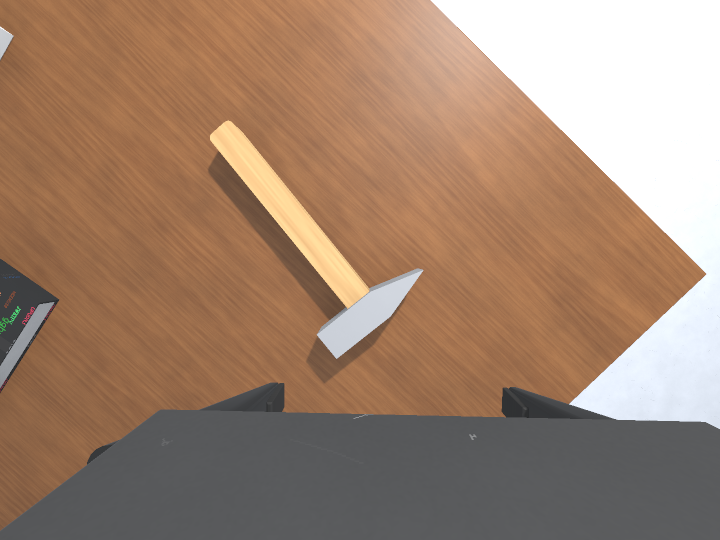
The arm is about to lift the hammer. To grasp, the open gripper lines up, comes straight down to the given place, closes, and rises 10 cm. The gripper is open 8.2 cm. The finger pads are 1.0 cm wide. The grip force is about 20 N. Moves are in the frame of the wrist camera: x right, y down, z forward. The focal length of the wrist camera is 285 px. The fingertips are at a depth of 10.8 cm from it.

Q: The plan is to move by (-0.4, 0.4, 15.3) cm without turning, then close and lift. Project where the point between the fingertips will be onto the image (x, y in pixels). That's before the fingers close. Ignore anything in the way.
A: (368, 326)

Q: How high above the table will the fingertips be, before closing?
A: 1.5 cm

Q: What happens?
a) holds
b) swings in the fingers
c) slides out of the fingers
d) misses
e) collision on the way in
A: e
